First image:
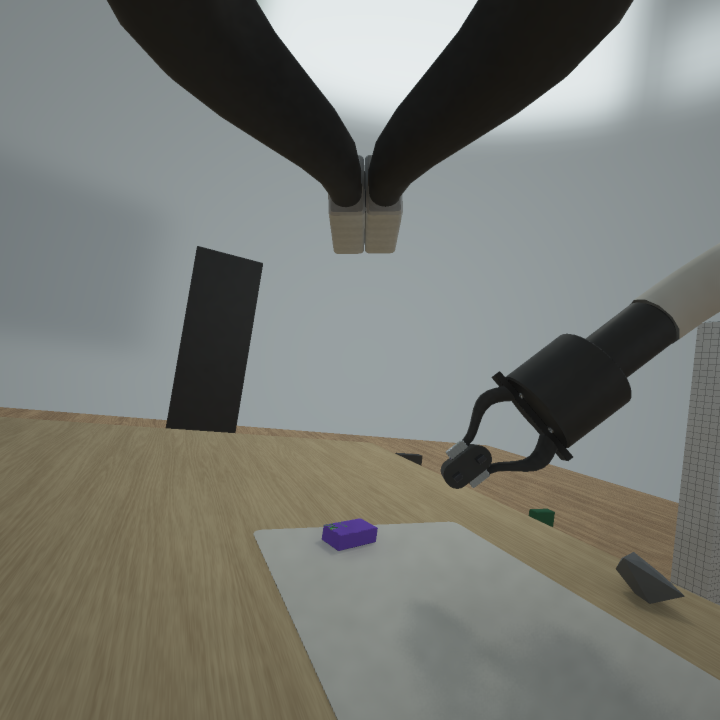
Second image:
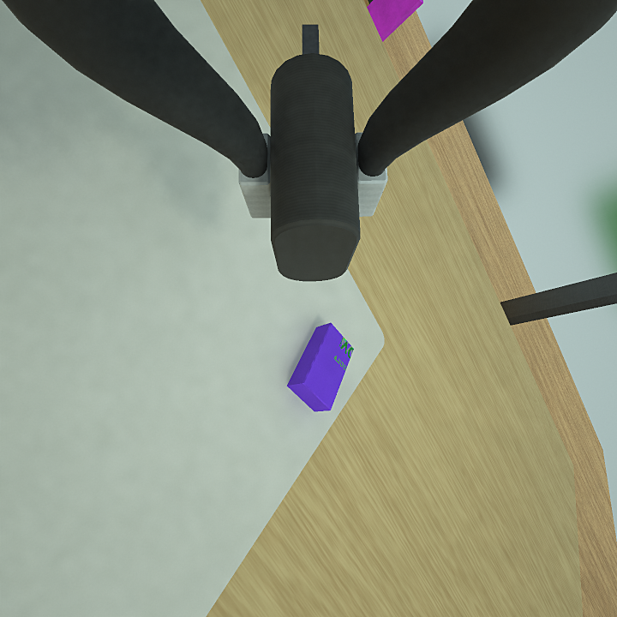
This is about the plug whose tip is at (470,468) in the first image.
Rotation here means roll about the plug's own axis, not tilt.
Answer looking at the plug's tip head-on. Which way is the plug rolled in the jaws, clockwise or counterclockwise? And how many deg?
counterclockwise, 1°

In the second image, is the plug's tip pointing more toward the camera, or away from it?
away
